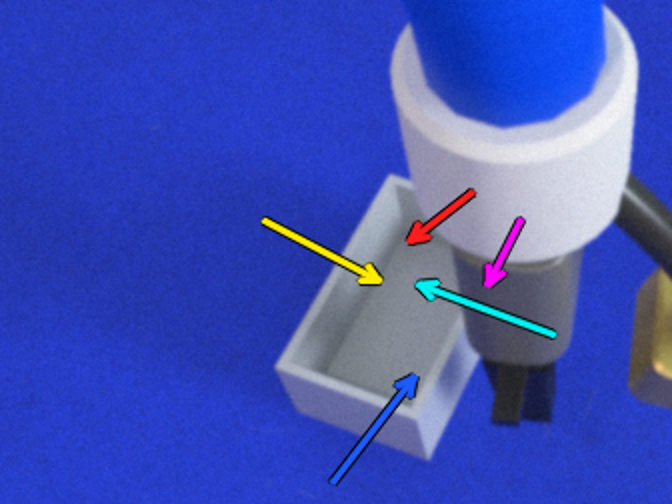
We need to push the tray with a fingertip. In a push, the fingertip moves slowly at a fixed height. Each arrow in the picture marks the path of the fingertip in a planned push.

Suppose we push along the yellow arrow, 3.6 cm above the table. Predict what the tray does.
It slides along with almost no turn.
